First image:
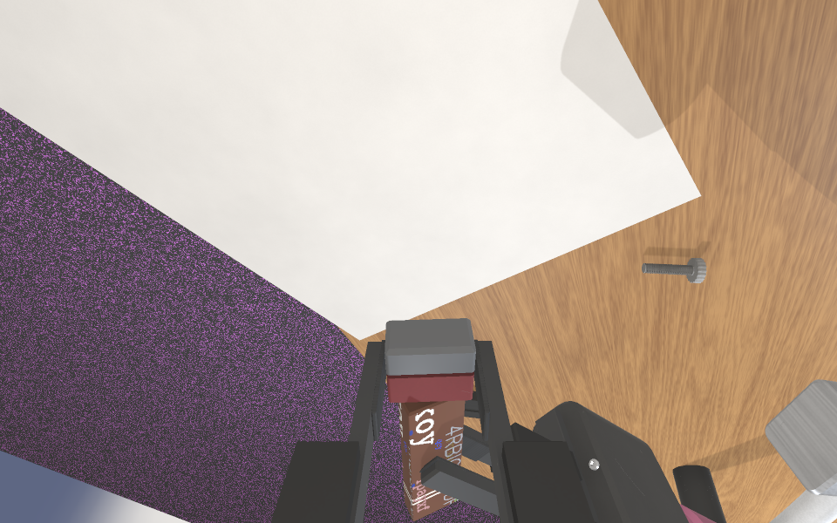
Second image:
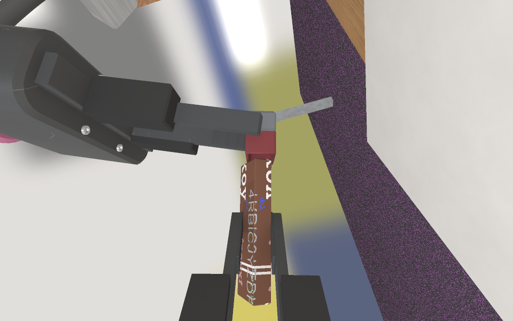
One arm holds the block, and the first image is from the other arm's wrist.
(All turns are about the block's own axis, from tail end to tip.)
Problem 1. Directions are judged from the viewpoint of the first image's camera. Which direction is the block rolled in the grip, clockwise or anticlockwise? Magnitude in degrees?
Anticlockwise, 23 degrees
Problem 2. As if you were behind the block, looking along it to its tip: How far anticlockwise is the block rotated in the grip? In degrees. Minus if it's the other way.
-23
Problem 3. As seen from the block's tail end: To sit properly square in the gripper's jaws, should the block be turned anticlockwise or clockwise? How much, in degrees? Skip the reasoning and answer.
Anticlockwise, 23 degrees
